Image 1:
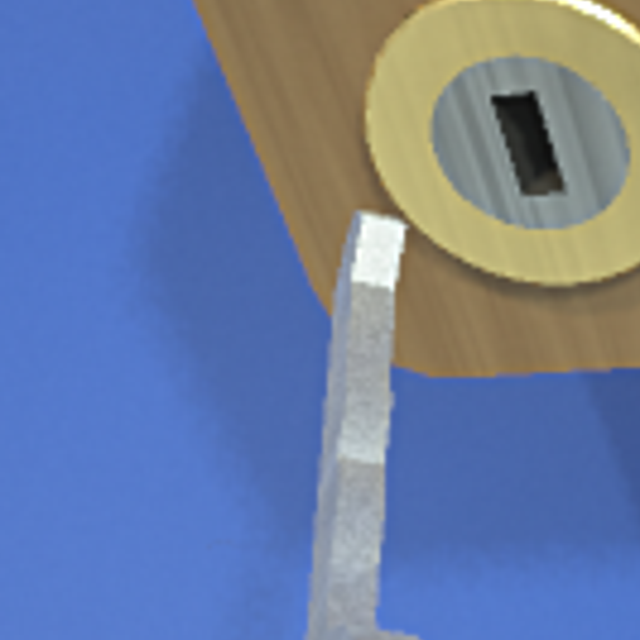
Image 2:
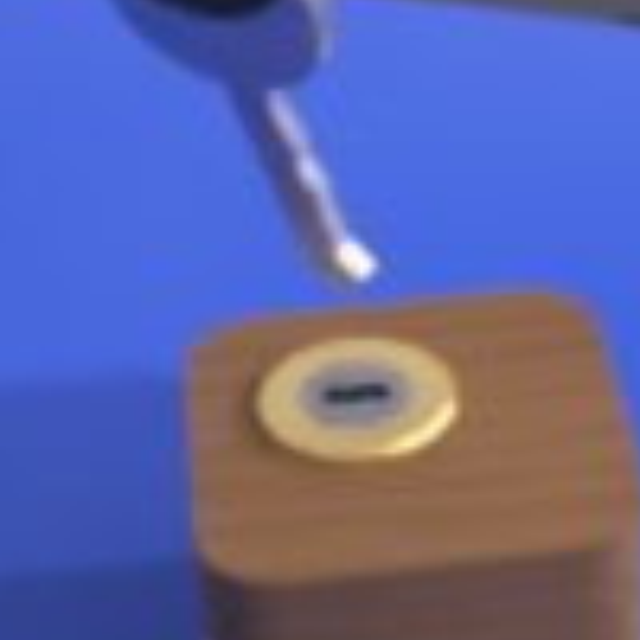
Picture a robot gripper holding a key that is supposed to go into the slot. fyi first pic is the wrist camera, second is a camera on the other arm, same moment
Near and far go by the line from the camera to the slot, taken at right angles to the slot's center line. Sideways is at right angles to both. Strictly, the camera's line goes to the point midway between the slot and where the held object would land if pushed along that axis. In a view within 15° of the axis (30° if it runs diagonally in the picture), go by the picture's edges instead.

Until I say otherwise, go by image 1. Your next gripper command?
Swing the key's back end 18° left and 4° towards the camera, pivoting on its tip. Roll it 36° counterclockwise, as seen from its back end. Move the key 5.8 mm right and 4.3 mm towards the camera. Then push it straight in.
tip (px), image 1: (372, 225)
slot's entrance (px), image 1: (529, 144)
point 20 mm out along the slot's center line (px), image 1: (437, 311)
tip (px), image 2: (351, 283)
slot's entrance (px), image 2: (355, 394)
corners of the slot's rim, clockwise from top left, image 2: (321, 389), (388, 382), (391, 398), (323, 405)
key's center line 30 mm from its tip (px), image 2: (263, 97)
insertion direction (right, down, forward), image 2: [0.06, 0.90, 0.42]
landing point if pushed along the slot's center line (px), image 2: (357, 356)
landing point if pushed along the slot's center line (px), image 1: (422, 146)
